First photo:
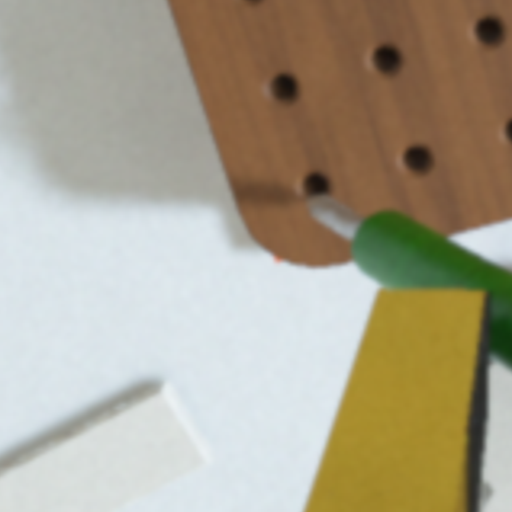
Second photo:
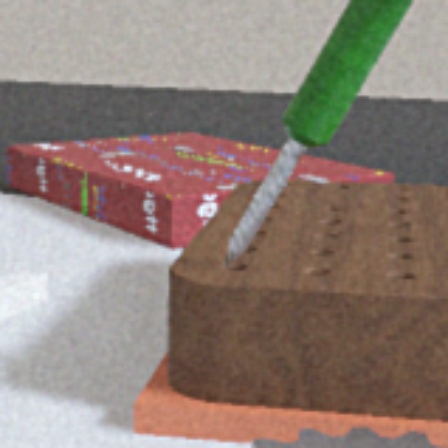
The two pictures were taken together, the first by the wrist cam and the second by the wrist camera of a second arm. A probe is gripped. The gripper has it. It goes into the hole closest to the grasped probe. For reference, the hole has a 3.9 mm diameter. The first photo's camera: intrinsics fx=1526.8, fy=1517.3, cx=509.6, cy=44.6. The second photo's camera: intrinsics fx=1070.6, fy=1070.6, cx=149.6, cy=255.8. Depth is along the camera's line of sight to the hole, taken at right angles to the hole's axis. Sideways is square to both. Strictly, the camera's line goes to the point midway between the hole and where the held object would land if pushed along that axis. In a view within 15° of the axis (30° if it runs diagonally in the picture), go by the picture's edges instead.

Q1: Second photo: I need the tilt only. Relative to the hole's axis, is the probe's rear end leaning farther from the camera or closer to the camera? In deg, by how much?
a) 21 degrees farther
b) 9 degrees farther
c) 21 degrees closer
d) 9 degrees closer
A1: d
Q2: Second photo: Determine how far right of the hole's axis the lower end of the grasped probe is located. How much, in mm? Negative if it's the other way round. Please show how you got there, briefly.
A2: Tip at (224, 266), hole at (233, 266)
Gap along the axis ≈ 0.3 mm
Pushed straight in, it lands at (224, 268)
Its miss has a component of 8.2 px left
Scale that way ≈ 5.54 px/mm
Offset = 8.2 / 5.54 = 1.5 mm
Final answer: -1.5
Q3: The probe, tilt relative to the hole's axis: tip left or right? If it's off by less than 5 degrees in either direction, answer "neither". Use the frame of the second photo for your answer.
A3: Left
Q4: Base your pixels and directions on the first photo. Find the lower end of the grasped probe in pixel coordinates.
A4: (308, 199)
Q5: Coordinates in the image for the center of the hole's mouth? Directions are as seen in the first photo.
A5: (314, 187)
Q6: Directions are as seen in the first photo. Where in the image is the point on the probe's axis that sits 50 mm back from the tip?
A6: (457, 287)
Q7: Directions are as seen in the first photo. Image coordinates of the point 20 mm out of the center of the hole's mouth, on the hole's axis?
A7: (289, 232)
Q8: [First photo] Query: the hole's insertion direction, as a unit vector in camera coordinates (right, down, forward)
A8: [0.03, -0.19, 0.98]
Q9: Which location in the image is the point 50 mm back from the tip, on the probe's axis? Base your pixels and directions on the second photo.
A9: (370, 19)
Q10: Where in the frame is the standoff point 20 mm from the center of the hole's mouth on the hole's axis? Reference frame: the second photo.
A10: (235, 157)
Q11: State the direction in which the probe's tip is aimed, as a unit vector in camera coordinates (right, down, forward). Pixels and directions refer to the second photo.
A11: [-0.45, 0.81, 0.37]
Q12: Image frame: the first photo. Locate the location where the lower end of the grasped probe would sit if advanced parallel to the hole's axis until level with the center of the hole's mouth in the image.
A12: (308, 198)
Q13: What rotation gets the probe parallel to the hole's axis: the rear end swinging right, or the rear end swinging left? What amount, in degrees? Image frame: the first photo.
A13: Left, 23 degrees
